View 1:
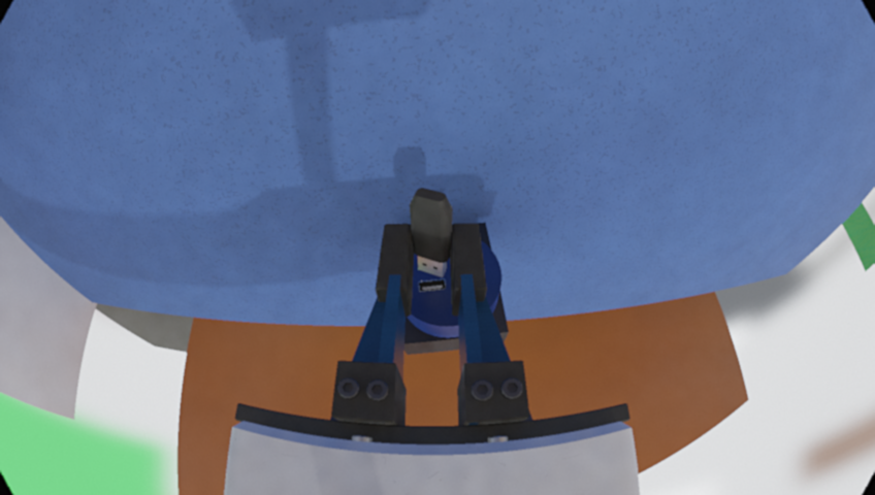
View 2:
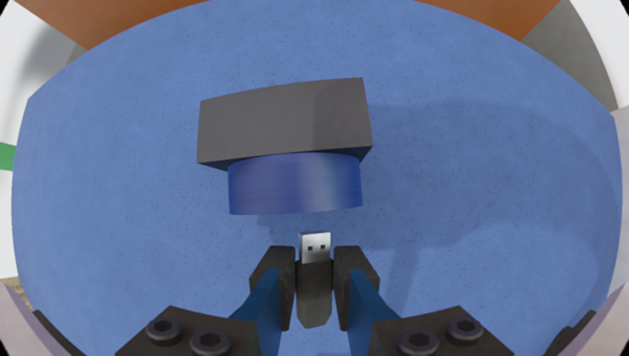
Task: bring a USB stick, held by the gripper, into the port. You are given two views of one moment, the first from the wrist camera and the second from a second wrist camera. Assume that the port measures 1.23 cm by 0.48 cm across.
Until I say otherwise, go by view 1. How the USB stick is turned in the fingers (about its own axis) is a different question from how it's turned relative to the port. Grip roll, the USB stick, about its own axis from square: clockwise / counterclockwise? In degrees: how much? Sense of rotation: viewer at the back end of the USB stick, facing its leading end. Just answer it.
clockwise, 22°

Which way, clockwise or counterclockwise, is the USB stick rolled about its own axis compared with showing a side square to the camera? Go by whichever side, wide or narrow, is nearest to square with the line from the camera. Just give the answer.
clockwise

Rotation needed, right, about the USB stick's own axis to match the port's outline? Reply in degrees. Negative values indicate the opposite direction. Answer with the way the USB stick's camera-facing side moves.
27

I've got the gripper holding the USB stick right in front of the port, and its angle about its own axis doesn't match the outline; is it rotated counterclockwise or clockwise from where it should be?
It's rotated 27° clockwise from where it should be.

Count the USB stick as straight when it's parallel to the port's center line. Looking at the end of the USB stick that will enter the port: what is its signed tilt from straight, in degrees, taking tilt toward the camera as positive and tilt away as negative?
5°

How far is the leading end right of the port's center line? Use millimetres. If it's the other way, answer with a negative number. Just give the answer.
1.4

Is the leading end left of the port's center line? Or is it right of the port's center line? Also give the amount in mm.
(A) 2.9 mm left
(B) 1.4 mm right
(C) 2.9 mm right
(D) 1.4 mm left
B

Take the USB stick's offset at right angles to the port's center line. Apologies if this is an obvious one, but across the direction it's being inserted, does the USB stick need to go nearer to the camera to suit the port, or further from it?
nearer

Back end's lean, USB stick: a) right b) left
a

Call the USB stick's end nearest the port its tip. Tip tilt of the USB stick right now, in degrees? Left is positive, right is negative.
+5°
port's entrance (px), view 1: x=432, y=285
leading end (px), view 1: x=432, y=269
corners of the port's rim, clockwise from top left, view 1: x=418, y=282, x=444, y=279, x=445, y=288, x=419, y=291
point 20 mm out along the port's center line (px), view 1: x=428, y=264
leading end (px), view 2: x=314, y=232
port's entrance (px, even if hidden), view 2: x=315, y=209
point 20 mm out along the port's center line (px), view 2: x=318, y=260
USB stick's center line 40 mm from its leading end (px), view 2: x=314, y=315
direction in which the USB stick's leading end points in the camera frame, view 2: [0.00, -1.00, 0.00]
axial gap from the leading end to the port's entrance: 9.1 mm
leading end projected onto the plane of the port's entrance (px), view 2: x=312, y=209
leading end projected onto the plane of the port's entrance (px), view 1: x=433, y=279

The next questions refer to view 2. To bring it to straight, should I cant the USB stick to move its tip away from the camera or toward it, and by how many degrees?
Tip away from the camera, 6°

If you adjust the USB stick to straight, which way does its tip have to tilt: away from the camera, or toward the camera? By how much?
Away from the camera, 6 degrees

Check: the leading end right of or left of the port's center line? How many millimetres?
left, 0.8 mm
